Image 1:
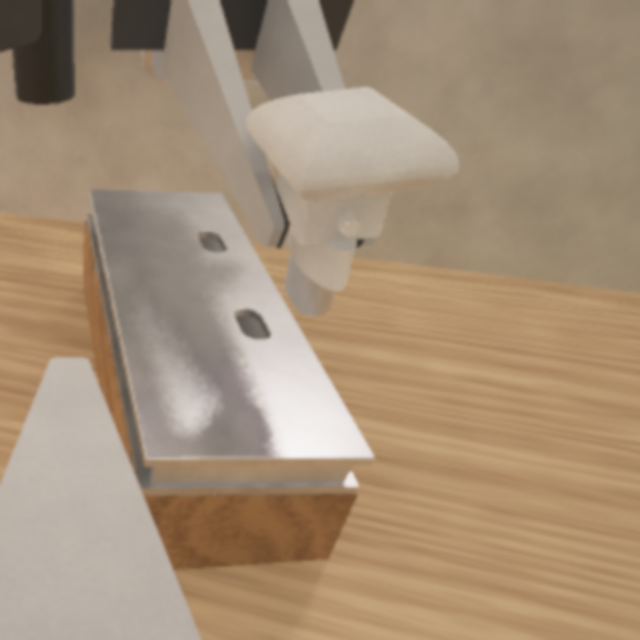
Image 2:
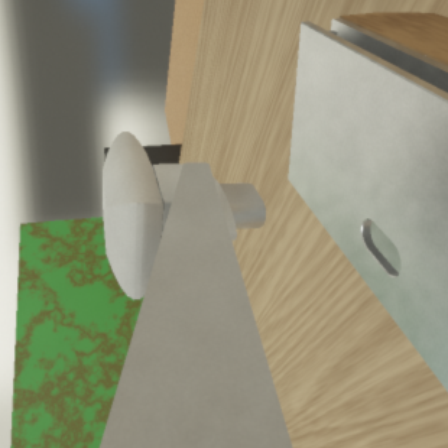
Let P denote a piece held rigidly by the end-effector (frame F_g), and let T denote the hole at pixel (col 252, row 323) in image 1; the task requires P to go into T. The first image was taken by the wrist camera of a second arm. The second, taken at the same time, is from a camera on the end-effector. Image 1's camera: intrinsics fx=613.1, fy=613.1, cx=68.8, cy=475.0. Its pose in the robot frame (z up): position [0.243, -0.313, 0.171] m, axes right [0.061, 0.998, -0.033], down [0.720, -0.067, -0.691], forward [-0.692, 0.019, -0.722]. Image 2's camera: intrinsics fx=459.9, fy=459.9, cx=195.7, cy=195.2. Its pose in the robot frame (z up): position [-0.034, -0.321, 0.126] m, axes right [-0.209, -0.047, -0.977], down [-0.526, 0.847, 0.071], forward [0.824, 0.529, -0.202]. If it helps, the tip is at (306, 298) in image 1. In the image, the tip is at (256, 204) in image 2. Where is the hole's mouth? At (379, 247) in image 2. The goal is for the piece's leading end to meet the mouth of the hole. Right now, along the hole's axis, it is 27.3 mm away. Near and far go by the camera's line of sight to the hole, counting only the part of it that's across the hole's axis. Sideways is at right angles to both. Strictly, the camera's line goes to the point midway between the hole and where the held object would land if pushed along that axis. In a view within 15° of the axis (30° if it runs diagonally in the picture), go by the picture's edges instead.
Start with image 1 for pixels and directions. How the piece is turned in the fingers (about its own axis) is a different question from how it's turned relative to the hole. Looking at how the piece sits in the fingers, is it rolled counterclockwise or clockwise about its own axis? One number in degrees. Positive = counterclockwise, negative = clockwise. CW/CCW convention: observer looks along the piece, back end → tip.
0
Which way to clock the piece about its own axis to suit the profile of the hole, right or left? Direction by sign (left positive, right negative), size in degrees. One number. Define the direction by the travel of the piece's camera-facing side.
0
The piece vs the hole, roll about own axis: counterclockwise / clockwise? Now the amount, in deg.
0 deg
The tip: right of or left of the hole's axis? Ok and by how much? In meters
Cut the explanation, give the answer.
Right, 0.0136 m
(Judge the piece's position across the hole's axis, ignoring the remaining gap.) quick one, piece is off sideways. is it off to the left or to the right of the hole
to the right
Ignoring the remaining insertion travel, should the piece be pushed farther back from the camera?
Yes.
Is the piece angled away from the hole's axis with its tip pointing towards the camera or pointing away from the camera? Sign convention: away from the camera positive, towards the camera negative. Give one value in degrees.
3
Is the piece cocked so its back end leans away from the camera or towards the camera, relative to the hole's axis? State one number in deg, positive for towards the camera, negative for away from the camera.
3
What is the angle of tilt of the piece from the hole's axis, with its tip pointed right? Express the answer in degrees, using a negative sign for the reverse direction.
7
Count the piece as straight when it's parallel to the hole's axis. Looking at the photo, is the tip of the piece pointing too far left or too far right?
It's pointing too far right.
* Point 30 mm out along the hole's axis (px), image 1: (277, 241)
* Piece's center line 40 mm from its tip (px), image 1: (339, 150)
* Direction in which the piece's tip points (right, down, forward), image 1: [0.08, 0.69, 0.72]
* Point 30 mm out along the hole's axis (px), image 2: (281, 264)
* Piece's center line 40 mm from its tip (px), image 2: (136, 209)
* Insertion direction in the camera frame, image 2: [0.98, -0.15, 0.15]
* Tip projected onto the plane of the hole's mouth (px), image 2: (332, 192)
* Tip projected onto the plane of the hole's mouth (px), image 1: (278, 375)
